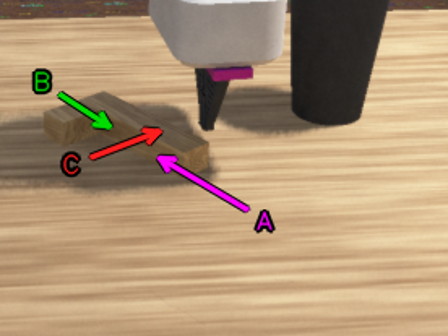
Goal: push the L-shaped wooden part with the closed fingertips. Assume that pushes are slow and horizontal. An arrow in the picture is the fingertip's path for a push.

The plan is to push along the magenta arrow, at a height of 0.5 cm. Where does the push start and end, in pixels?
From [246, 209] to [159, 158]

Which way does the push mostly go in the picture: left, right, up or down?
left

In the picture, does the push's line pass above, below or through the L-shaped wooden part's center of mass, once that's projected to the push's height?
Through it

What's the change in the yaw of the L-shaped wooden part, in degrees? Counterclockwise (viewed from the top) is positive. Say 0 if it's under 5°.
0
